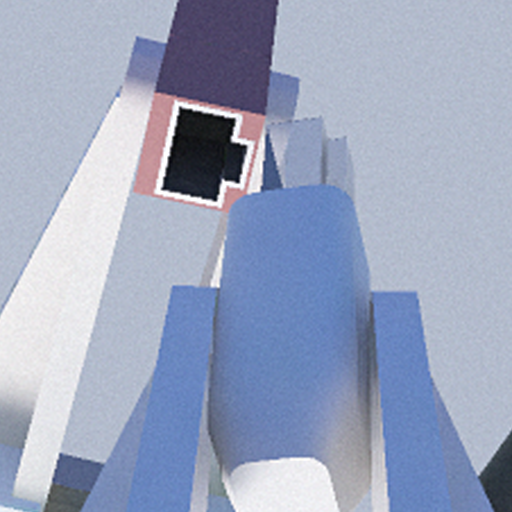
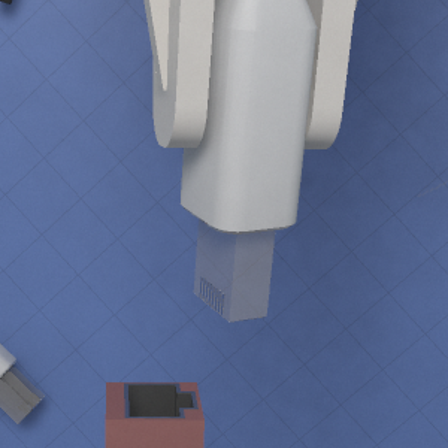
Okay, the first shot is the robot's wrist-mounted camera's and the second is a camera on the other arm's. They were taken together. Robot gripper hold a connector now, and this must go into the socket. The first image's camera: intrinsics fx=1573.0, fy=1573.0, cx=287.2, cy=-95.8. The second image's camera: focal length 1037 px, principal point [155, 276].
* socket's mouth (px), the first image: [198, 154]
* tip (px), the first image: [304, 159]
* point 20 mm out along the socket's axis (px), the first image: [182, 243]
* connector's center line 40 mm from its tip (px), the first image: [290, 418]
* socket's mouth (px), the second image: [153, 400]
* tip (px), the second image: [229, 305]
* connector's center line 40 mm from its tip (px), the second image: [250, 47]
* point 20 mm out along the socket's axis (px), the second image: [155, 271]
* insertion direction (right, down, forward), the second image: [-0.02, 0.96, 0.27]
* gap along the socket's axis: 12.0 mm
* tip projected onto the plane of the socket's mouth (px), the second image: [226, 378]
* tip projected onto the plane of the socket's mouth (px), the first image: [307, 110]

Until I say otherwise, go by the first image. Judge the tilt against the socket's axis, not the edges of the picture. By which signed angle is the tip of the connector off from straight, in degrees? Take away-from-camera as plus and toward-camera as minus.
-7°

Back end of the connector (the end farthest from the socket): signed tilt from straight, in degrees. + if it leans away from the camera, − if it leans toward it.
7°

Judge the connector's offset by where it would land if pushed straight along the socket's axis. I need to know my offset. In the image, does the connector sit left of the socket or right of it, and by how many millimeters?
Right of it, 12.8 mm

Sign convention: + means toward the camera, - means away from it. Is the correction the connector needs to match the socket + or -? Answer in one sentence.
The correction is -.

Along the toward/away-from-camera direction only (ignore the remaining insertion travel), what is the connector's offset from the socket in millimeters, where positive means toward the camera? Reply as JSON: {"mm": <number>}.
{"mm": 8.2}

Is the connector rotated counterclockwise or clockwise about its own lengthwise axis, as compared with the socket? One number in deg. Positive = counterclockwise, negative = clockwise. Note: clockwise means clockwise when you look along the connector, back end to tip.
23

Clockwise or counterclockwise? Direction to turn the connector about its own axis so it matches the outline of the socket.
clockwise
